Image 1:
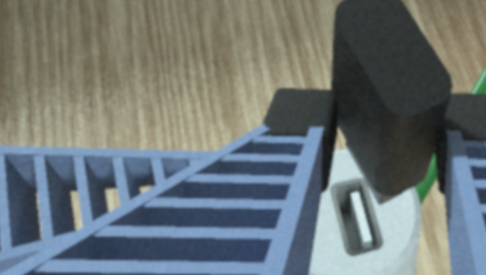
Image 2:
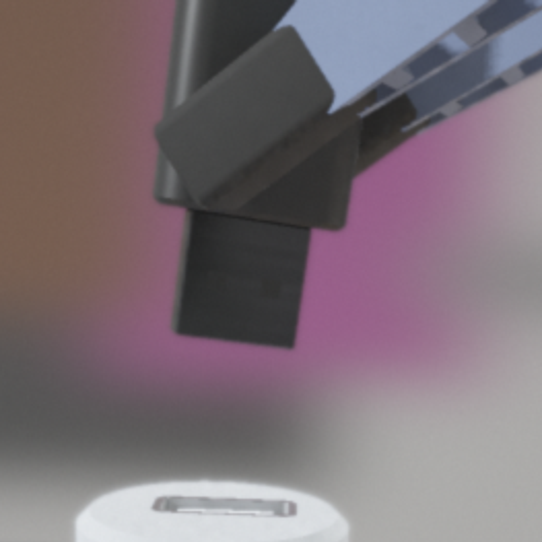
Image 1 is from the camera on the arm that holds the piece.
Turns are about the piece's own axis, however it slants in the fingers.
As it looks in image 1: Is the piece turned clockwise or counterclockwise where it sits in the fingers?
counterclockwise
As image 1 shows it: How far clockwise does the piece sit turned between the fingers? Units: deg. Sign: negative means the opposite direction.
-30
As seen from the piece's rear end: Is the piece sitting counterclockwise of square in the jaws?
yes
